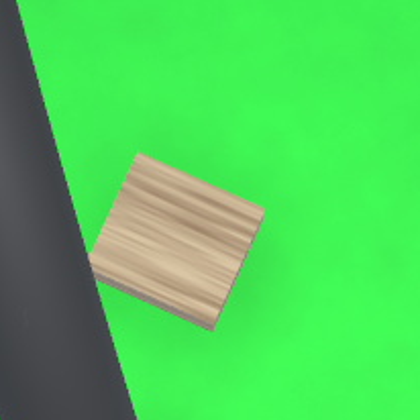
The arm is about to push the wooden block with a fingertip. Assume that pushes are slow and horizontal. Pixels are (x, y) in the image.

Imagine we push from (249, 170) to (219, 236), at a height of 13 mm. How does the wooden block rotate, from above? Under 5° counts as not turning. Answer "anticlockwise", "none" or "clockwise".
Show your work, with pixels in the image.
In the image, it goes mostly down.
The center of mass is at (175, 243). Projected to the push's height, it's at (176, 247).
The push's line passes right of the center of mass.
Pushing down, right of the center of mass, turns it clockwise.
Answer: clockwise
